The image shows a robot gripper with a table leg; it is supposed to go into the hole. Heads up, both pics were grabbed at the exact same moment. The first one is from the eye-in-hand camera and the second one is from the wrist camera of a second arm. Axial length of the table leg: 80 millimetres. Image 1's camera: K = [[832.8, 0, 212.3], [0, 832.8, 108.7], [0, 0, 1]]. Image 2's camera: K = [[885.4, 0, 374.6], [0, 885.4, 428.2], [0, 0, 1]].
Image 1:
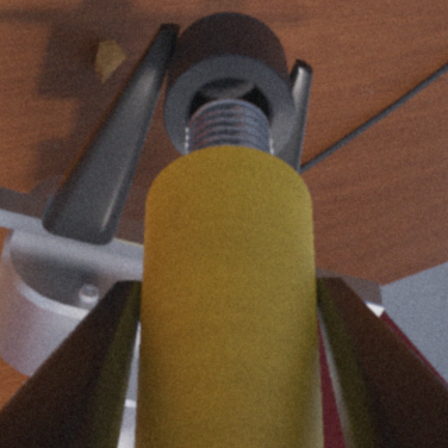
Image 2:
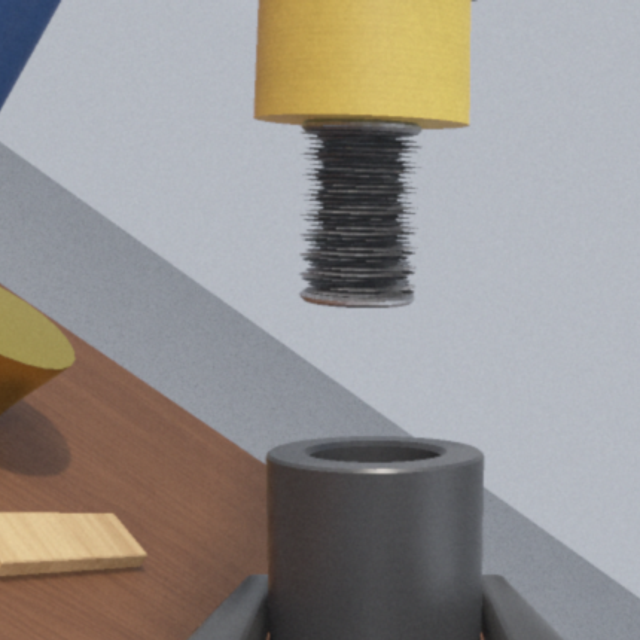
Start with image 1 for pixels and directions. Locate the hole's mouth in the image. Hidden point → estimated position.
(229, 116)

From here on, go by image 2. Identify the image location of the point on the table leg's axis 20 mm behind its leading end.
(361, 144)

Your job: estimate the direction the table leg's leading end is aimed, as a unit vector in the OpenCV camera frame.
[-0.03, 0.96, 0.27]

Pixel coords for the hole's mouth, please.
(375, 450)

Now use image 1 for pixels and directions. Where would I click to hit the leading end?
(228, 130)

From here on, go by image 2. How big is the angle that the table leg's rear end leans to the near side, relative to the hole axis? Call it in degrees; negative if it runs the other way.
+8

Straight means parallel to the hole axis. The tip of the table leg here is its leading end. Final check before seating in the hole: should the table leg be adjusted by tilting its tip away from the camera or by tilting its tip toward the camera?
It should be adjusted by tilting its tip 8° toward the camera.

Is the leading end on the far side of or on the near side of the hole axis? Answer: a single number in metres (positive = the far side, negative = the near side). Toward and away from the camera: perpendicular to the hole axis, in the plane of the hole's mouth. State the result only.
+0.0064

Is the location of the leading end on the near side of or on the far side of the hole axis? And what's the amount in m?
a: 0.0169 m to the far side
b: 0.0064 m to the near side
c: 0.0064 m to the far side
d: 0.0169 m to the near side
c

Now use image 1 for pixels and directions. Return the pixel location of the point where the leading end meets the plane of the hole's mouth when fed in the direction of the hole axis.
(227, 87)

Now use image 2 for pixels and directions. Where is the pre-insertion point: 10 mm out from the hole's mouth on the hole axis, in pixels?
(375, 373)

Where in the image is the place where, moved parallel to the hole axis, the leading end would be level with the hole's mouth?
(357, 443)

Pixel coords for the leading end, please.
(357, 300)

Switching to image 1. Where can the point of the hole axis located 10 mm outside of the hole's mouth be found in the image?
(229, 138)

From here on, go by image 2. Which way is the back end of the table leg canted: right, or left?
It's canted right.

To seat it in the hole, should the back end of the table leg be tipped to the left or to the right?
left

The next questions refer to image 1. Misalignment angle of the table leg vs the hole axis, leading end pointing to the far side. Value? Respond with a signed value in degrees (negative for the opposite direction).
-8

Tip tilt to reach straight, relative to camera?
8° away from the camera.
